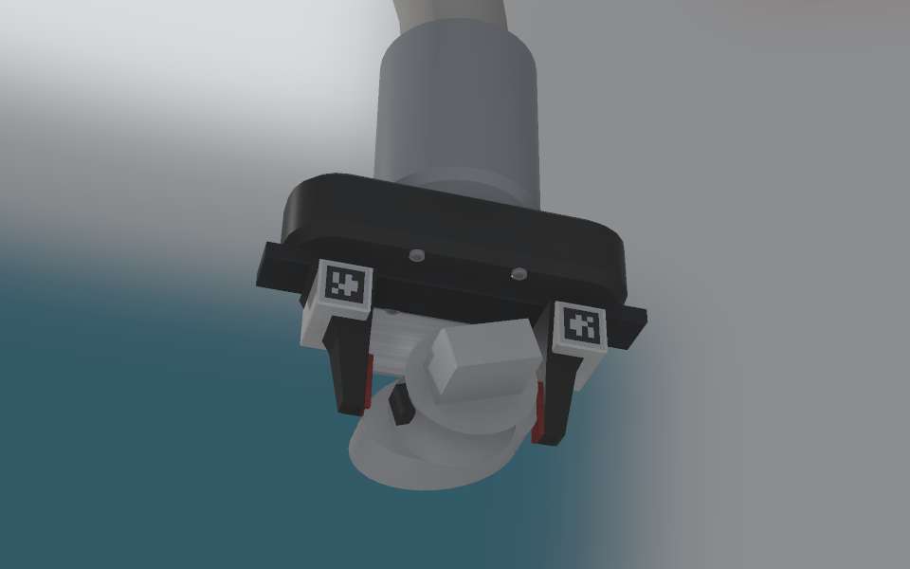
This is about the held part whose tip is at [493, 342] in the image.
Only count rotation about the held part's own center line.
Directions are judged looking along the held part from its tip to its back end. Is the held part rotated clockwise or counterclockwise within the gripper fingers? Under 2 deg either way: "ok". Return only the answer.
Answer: counterclockwise

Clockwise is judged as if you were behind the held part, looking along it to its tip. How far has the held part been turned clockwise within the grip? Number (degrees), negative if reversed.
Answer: 18

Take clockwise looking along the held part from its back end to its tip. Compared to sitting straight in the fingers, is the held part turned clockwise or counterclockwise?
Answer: clockwise
